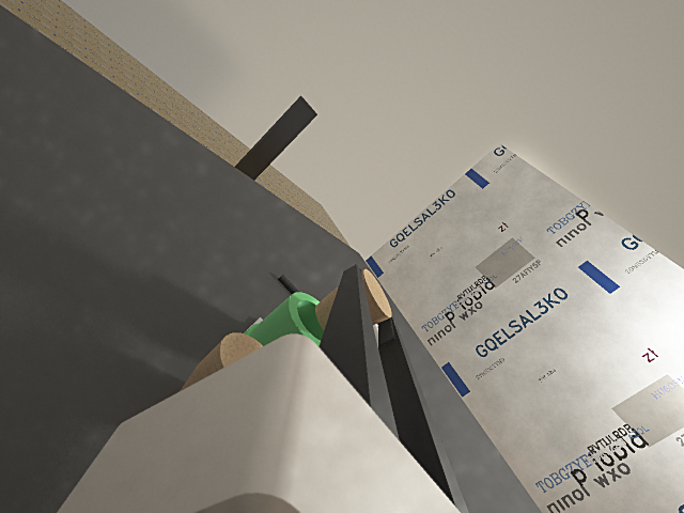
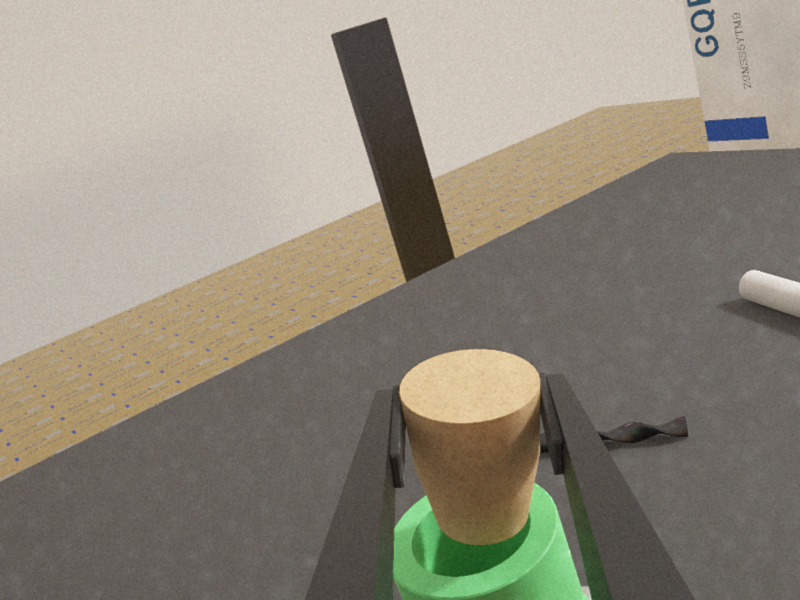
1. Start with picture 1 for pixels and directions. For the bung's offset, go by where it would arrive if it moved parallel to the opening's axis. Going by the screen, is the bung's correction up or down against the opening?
The correction is up on the screen.

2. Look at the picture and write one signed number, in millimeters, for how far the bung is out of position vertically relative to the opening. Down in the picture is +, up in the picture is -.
+3.8 mm

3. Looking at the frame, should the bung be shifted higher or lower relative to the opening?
Higher

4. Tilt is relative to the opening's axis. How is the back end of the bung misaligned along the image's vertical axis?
Tilted down

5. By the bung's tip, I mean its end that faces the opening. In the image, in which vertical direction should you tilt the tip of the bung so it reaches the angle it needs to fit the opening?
Down

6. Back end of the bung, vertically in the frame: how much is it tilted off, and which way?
11°, down

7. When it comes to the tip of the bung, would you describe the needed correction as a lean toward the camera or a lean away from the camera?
Away

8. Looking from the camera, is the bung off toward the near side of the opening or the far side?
Far side

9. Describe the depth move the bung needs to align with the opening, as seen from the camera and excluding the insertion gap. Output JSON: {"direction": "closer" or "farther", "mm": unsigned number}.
{"direction": "closer", "mm": 1.6}
